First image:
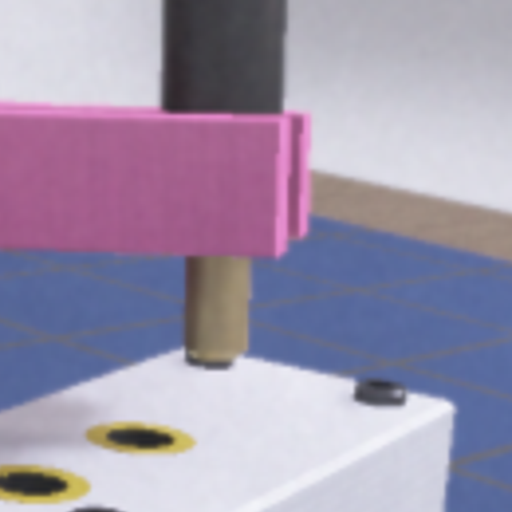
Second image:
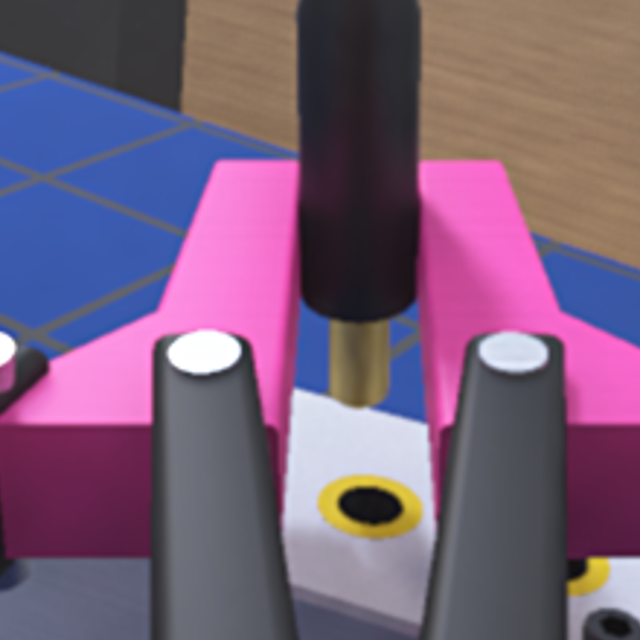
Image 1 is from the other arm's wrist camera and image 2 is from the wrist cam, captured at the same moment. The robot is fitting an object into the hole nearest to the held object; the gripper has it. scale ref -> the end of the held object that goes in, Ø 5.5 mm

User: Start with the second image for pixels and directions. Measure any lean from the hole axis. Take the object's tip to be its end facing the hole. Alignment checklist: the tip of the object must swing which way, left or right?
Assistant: left
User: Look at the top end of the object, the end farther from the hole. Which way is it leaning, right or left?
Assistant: Left
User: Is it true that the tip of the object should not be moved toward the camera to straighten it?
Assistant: No
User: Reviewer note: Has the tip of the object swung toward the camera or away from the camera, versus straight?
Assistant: The tip has swung 4.4° away from the camera.
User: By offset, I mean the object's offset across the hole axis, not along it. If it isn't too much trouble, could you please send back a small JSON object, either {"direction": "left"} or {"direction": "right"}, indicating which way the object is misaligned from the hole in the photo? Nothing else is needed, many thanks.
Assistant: {"direction": "left"}
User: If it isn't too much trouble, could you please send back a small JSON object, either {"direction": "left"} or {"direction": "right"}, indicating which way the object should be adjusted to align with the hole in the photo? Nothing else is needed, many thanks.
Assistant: {"direction": "right"}
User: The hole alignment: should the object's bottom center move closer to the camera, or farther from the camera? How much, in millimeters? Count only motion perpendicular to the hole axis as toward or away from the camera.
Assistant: closer, 5.5 mm
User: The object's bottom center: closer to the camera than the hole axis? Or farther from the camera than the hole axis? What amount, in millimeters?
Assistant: farther, 5.5 mm
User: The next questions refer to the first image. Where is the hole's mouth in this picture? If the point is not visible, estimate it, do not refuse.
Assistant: (140,438)
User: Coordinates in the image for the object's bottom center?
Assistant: (215,357)
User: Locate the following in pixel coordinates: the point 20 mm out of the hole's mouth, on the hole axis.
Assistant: (158,208)
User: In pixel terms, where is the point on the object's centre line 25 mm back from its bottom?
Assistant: (223,62)
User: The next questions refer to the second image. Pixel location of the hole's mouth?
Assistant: (370,505)
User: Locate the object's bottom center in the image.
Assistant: (358,397)
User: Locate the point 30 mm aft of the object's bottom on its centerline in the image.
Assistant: (358,95)
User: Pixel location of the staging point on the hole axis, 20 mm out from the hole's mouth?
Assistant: (391,302)
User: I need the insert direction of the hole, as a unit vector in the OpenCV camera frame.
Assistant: [-0.09, 0.96, 0.27]
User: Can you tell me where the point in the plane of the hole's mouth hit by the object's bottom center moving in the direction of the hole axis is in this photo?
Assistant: (352,468)
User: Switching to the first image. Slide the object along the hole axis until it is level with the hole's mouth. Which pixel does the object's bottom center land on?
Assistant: (207,441)
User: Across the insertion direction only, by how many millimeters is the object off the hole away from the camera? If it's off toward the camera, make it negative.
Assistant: +0.8 mm
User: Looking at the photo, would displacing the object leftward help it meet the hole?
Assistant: Yes
